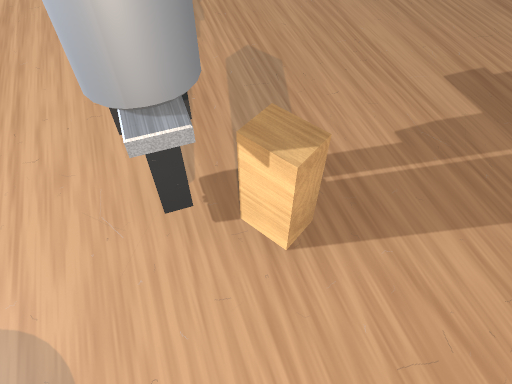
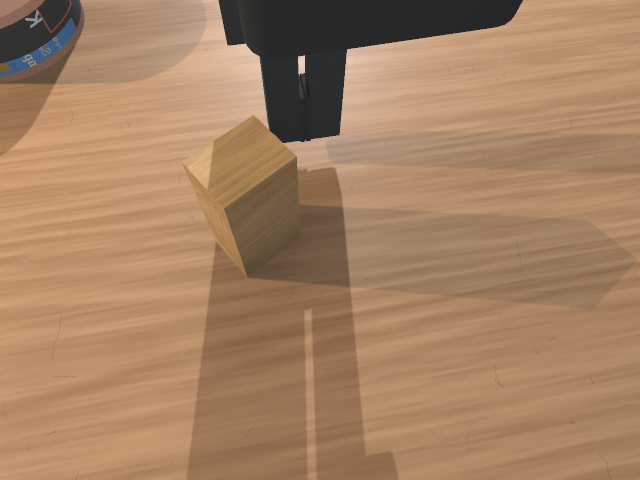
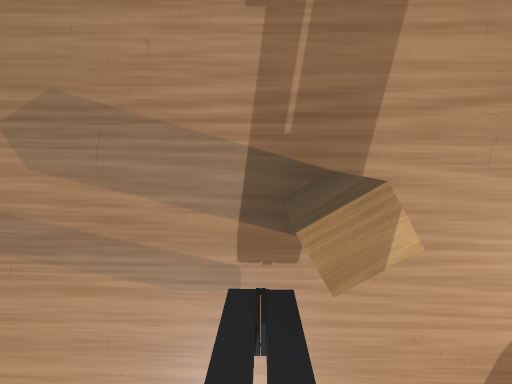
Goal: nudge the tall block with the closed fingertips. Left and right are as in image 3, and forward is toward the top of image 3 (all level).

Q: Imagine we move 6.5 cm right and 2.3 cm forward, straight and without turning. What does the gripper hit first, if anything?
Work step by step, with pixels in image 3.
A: Path of the gripper's tip: [260, 301] to [393, 259]
Height above the table: 1.2 cm to 1.2 cm
Nothing is in the way.
Answer: Nothing

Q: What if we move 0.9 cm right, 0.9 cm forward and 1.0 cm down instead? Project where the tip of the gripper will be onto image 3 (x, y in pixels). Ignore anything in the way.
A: [277, 275]

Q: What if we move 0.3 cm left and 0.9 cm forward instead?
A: [254, 283]

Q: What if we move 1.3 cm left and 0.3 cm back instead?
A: [234, 305]
